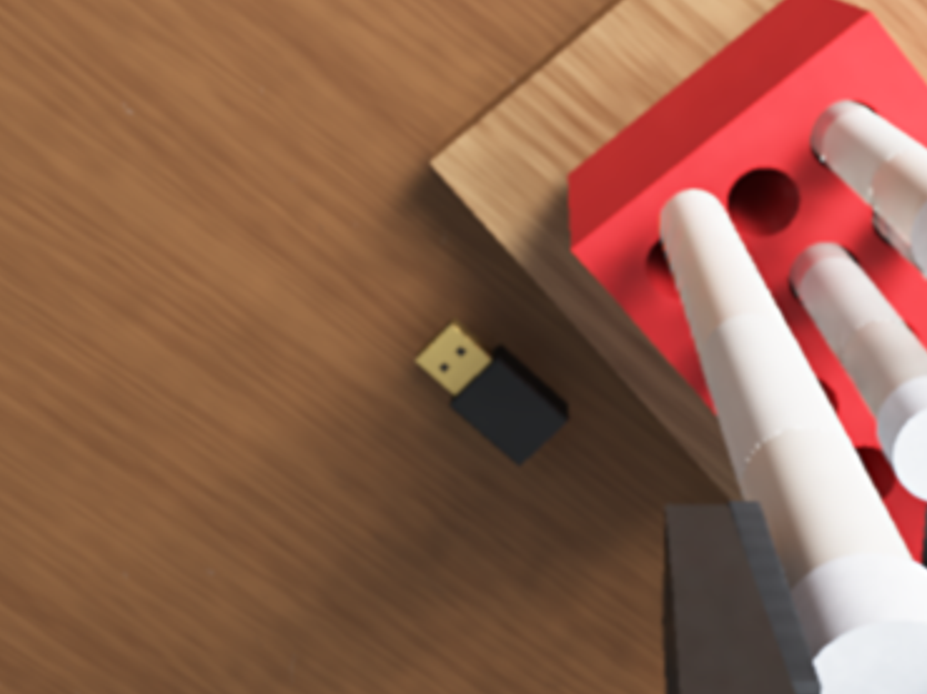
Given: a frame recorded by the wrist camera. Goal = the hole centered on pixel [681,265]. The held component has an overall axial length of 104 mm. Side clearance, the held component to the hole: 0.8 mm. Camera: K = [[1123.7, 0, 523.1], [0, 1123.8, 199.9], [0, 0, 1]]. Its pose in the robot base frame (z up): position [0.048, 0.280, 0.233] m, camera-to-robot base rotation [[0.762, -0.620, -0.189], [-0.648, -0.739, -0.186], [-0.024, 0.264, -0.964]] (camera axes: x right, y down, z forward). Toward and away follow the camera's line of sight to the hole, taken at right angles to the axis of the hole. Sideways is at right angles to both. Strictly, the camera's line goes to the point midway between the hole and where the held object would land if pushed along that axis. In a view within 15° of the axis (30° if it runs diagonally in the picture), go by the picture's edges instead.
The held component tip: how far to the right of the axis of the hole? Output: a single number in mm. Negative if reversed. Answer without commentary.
4
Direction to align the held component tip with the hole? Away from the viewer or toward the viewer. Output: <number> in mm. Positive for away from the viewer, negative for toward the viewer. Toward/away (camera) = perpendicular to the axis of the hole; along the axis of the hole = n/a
8
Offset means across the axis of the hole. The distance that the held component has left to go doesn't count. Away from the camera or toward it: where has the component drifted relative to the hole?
Toward it
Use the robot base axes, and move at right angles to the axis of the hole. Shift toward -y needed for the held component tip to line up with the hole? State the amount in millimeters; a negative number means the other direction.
7
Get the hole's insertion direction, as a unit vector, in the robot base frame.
[0.00, 0.00, -1.00]
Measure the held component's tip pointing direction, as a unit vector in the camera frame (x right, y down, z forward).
[0.02, -0.26, 0.96]
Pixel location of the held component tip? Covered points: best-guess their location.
(691, 220)
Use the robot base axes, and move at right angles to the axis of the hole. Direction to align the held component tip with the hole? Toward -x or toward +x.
-x
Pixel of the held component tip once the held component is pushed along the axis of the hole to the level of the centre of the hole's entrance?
(685, 208)
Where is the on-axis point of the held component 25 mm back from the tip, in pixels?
(714, 275)
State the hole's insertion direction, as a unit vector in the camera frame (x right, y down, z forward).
[0.02, -0.26, 0.96]
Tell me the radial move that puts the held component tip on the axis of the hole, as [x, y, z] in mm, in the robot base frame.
[-6.2, -6.8, 0.0]
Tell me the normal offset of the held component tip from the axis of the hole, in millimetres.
9
